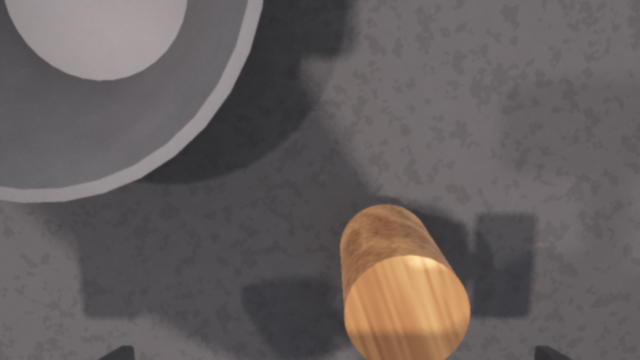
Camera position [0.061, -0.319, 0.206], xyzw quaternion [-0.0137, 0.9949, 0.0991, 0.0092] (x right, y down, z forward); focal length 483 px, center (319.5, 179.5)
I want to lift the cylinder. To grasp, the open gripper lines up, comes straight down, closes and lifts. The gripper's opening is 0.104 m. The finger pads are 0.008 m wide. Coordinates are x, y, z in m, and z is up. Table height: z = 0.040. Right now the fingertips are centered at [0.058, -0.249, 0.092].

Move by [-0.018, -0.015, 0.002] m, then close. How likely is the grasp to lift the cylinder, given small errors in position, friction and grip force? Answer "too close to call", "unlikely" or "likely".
unlikely

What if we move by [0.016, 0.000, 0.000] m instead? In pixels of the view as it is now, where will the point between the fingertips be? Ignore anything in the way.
[272, 355]

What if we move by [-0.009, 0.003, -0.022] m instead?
[361, 325]

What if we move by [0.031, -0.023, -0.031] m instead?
[236, 233]
